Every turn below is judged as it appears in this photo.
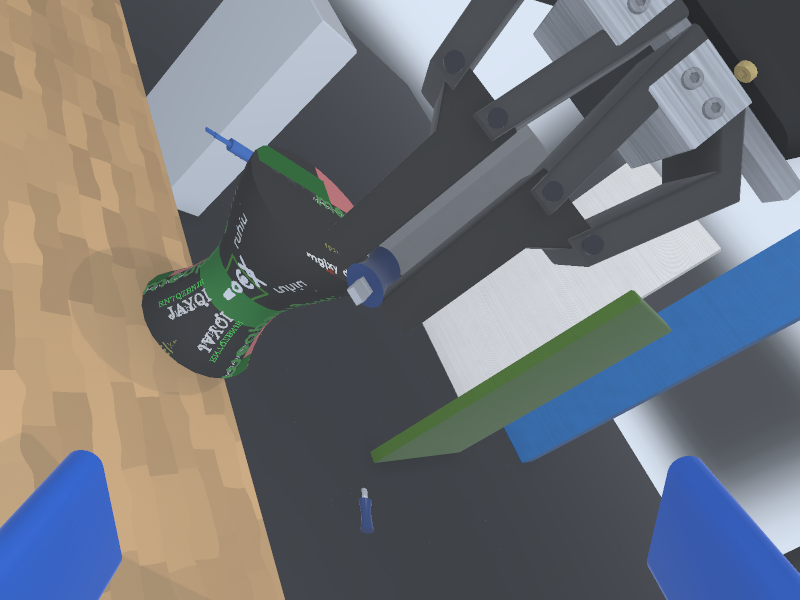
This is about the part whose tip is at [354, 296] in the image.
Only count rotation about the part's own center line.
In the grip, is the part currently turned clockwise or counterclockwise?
clockwise
